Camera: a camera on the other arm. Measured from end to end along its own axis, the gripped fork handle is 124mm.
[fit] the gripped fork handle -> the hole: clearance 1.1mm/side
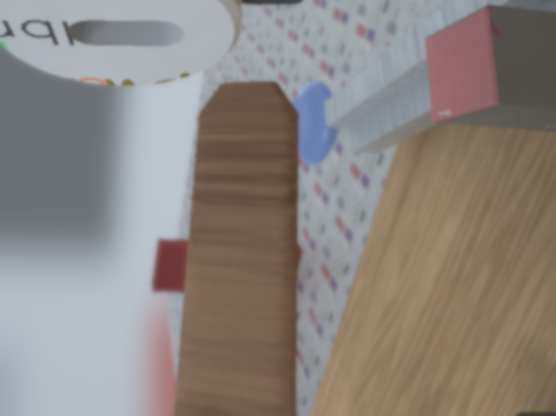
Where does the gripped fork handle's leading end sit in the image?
x=249, y=85
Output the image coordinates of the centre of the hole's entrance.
x=126, y=33
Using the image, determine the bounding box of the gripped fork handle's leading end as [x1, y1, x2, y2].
[220, 80, 278, 89]
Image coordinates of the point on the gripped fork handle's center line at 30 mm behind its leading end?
x=236, y=346
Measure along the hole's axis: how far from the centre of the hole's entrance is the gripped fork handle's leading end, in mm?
5.9 mm
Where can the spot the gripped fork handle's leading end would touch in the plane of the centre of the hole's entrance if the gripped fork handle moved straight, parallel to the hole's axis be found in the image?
x=246, y=44
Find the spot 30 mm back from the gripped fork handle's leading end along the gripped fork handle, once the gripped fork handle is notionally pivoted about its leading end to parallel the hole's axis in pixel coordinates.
x=263, y=348
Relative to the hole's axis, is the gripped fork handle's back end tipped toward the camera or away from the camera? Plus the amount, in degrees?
Away, 2°
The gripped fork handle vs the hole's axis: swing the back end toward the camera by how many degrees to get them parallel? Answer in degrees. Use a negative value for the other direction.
2
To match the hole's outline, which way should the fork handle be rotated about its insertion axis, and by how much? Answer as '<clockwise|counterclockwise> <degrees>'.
clockwise 19
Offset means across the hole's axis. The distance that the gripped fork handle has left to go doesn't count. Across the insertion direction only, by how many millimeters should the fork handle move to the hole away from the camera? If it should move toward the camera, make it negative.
-2.9 mm
